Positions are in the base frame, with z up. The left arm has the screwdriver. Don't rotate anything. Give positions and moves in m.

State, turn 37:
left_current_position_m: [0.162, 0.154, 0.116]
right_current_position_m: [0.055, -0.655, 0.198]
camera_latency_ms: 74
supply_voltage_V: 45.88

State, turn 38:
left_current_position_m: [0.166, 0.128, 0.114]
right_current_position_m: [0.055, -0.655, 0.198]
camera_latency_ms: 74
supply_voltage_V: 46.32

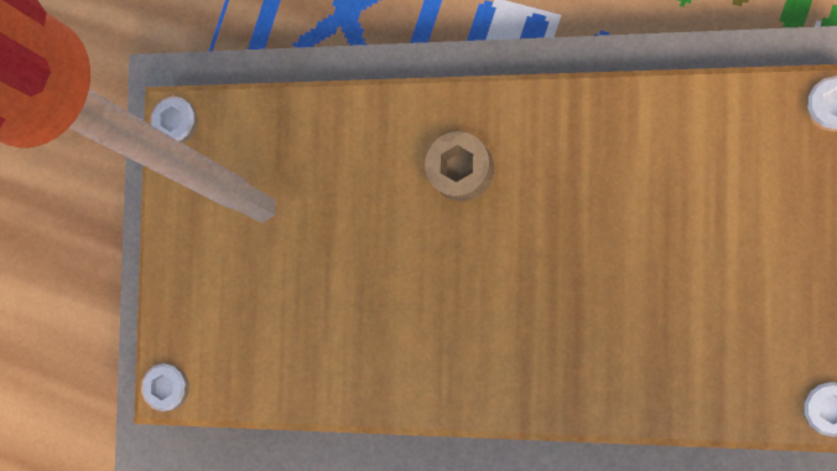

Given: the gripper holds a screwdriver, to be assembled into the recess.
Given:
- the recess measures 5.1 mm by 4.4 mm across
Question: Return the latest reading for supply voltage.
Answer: 46.32 V

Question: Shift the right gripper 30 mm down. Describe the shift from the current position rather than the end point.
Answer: [0.000, 0.000, -0.030]
